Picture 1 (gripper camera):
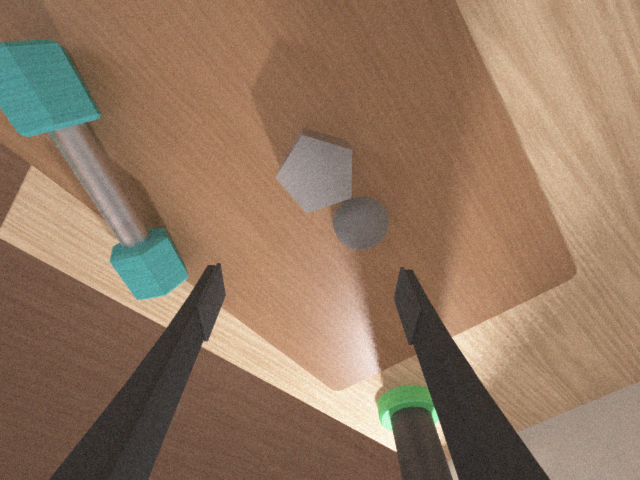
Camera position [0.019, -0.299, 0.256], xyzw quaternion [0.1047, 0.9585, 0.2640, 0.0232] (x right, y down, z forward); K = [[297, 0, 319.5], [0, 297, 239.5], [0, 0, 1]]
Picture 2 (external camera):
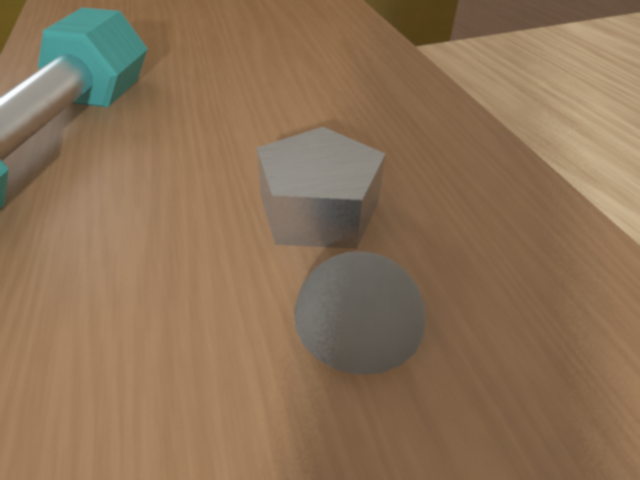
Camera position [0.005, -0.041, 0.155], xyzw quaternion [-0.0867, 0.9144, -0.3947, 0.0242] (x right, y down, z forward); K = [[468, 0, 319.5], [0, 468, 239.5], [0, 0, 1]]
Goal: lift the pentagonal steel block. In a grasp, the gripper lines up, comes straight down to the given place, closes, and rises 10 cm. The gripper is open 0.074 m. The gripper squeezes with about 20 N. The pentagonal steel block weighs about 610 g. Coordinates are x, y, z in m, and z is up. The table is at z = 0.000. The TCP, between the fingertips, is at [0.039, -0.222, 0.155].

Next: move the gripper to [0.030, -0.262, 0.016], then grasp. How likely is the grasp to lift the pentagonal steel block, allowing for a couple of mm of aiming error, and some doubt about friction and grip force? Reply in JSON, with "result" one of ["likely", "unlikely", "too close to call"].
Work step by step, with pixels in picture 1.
Open fingertips: [263, 120] and [361, 124]
Their height above the table: 0.016 m
Way in: clear.
The fingers overlap it by 0.013 m from their tips.
They only catch its edge, so the first finger pushes it aside.
Answer: {"result": "unlikely"}

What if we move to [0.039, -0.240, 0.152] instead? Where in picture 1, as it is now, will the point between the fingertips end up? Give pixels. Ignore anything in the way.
[300, 240]

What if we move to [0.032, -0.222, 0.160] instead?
[327, 284]

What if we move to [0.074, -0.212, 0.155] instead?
[241, 310]

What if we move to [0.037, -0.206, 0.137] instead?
[321, 281]

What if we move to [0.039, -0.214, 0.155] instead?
[314, 294]

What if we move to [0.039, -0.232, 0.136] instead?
[306, 237]

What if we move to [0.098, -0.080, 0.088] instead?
[283, 368]

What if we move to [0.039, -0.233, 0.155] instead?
[304, 259]
